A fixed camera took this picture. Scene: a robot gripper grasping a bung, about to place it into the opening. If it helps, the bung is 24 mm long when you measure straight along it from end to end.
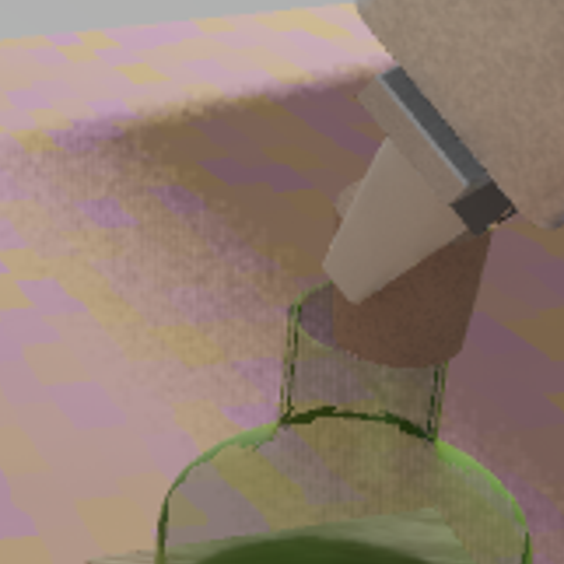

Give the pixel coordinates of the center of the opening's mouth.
(370, 318)
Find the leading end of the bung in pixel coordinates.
(398, 335)
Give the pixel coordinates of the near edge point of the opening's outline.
(365, 356)
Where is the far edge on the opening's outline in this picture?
(376, 281)
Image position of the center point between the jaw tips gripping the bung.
(404, 245)
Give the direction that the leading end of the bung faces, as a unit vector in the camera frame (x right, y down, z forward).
[0.02, 0.82, 0.58]
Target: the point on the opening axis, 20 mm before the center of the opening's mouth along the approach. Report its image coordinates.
(383, 216)
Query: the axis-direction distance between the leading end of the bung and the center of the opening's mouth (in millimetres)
3.6
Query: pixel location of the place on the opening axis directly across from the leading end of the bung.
(373, 300)
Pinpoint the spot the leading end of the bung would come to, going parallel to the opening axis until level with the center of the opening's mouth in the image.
(395, 353)
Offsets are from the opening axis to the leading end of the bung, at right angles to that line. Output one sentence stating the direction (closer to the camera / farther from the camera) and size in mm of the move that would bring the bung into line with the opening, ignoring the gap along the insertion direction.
Move it 10.7 mm farther from the camera.
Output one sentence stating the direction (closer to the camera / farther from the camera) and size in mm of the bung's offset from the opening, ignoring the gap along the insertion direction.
The bung is 10.7 mm closer to the camera.
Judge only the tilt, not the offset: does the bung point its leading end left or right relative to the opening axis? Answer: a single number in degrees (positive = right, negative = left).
0
